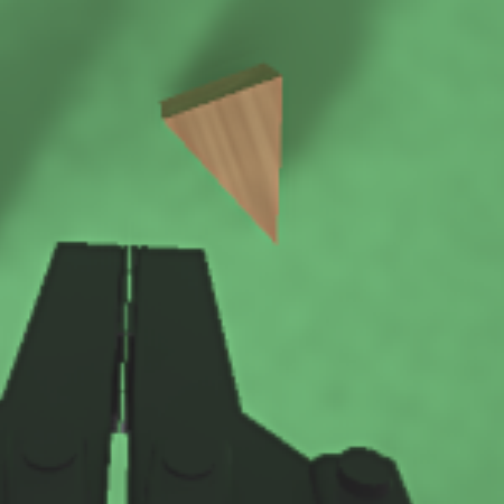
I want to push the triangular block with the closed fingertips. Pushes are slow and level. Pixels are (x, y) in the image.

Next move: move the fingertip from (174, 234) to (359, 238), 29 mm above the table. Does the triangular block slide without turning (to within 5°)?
No.

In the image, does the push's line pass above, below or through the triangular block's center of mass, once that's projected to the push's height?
Below it

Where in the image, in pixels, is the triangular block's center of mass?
(234, 135)

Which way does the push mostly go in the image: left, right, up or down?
right
